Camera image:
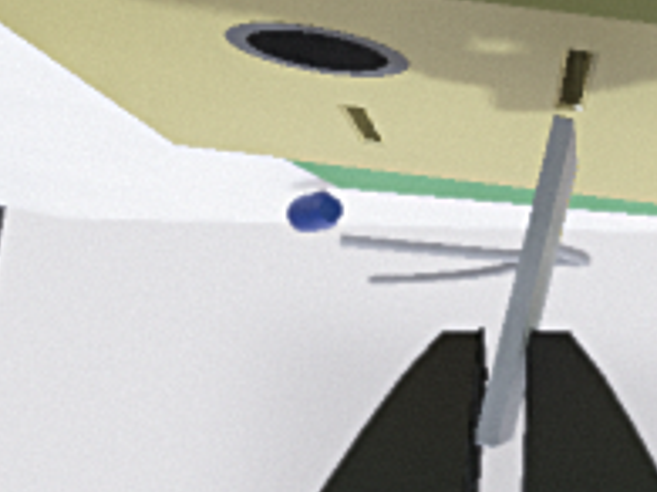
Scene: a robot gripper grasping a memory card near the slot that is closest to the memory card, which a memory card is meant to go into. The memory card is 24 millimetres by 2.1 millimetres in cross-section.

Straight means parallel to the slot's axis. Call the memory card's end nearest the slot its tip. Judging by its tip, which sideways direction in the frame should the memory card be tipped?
Left
